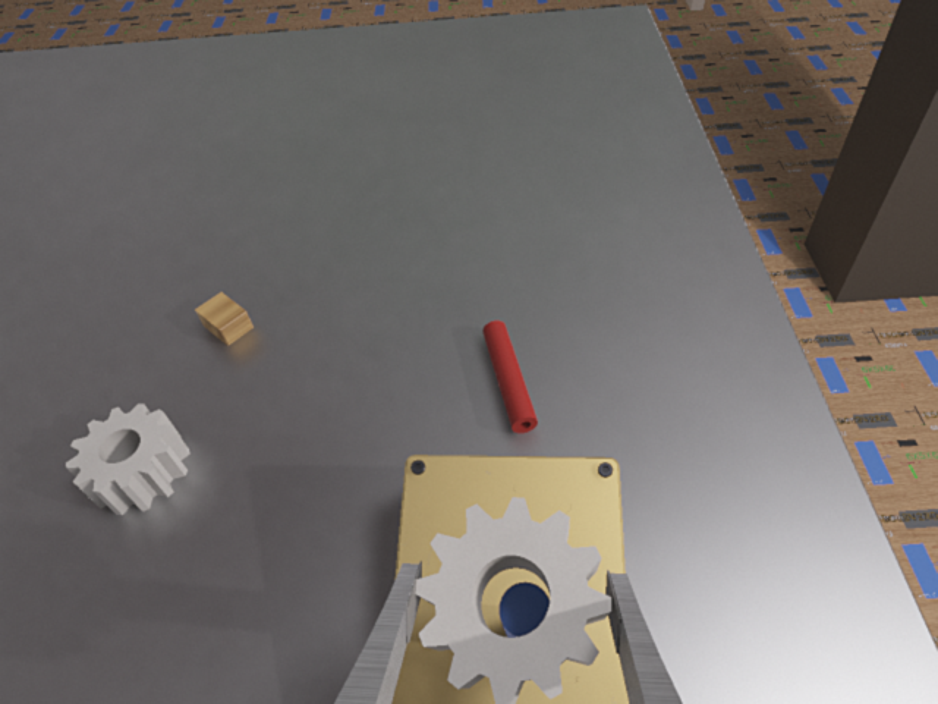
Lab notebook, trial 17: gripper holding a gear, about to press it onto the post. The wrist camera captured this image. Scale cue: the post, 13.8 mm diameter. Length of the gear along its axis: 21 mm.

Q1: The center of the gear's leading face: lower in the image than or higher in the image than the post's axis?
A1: higher
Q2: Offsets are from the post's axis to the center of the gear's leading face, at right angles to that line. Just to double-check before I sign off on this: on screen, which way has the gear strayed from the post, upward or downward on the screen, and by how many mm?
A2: Upward, 0.9 mm
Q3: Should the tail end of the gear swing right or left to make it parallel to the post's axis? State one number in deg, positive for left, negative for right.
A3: -2
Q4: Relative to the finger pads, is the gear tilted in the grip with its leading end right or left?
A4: right
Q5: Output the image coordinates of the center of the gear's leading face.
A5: (516, 604)
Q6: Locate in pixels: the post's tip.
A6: (525, 609)
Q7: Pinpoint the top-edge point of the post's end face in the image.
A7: (524, 581)
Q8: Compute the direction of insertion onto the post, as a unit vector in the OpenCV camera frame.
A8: [0.06, 0.45, 0.89]
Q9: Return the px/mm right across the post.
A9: 3.9
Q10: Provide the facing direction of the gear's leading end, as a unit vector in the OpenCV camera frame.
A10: [0.10, 0.44, 0.89]
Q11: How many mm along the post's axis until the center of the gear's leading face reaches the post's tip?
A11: Can't tell exactly from nearly end-on: probably 0 to 19 mm. A side view would settle it.
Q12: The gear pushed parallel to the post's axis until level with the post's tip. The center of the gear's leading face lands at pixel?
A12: (516, 605)
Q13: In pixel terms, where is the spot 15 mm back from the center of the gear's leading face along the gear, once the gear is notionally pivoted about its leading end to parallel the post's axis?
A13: (514, 597)
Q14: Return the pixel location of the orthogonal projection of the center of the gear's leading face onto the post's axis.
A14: (525, 608)
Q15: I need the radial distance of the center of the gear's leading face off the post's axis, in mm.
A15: 2.5
